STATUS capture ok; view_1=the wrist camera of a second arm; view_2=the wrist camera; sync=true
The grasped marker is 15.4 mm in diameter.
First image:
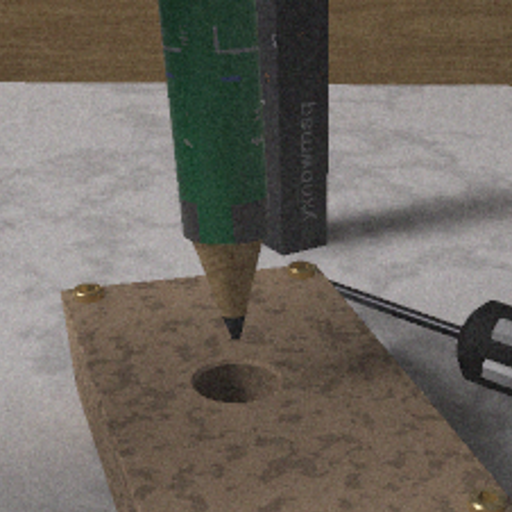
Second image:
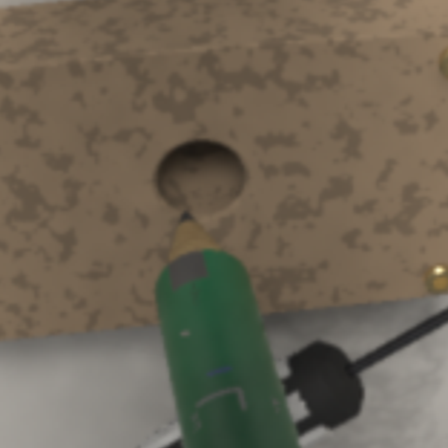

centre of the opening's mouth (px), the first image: x=237, y=380
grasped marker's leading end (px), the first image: x=236, y=338
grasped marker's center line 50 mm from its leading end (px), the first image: x=211, y=44
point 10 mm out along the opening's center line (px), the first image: x=234, y=333
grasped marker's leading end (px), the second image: x=185, y=214
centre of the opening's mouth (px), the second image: x=201, y=181
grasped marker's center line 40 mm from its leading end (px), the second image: x=224, y=378
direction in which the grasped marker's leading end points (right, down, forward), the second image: [-0.33, -0.63, 0.70]
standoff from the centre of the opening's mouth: 10.4 mm
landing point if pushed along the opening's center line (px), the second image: x=184, y=180
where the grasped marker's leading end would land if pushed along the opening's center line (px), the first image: x=238, y=387
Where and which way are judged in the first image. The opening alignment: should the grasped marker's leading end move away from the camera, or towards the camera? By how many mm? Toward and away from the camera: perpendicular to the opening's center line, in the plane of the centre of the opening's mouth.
away, 3.0 mm
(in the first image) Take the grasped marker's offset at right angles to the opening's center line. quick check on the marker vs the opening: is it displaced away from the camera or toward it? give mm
toward the camera, 3.0 mm
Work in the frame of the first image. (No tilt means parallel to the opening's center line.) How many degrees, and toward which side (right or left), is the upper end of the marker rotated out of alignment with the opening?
1.5° to the left
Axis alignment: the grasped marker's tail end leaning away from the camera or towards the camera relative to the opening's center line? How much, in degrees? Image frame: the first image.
away, 5.8 deg
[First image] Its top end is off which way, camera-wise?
Away from the camera.
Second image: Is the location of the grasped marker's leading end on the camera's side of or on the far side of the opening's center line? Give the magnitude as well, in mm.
camera's side, 0.4 mm
